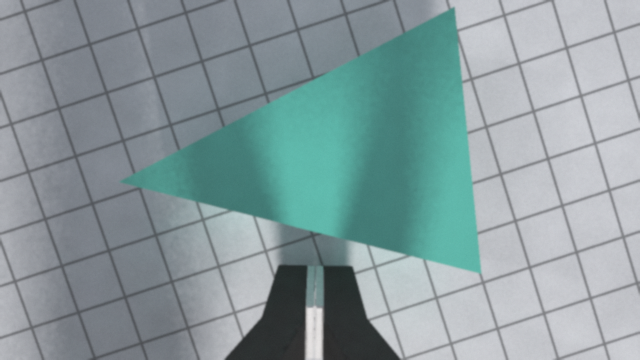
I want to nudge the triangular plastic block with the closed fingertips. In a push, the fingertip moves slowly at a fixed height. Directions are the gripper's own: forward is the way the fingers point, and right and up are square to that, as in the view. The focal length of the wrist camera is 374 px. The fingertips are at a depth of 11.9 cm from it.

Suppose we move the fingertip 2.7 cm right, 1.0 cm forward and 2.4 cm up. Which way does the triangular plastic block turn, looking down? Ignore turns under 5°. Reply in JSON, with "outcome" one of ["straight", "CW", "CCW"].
{"outcome": "CCW"}
